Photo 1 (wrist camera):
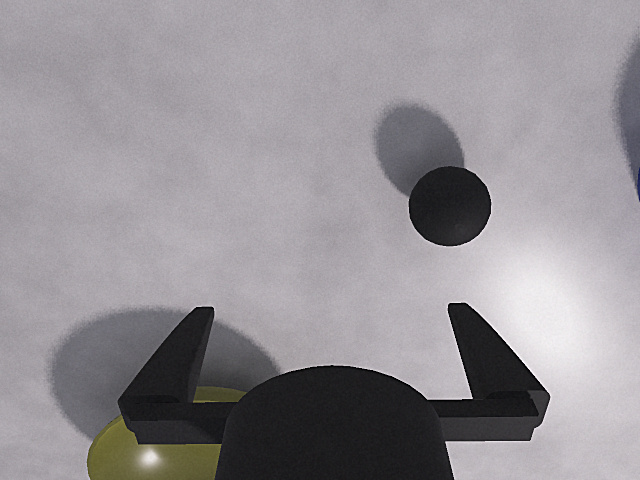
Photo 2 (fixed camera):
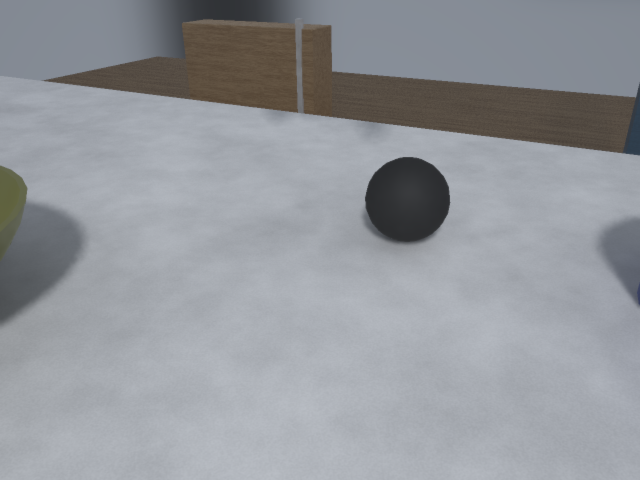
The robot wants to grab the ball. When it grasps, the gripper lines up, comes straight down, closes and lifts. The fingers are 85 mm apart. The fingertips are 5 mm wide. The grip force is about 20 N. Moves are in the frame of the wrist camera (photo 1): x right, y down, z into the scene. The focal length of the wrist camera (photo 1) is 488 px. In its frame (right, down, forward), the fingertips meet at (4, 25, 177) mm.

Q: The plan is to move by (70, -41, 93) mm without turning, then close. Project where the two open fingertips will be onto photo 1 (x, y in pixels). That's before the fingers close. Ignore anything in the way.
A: (376, 212) and (530, 209)

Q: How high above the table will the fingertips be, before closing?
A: 27 mm

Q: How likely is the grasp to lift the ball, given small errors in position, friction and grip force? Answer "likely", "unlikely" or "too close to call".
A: likely
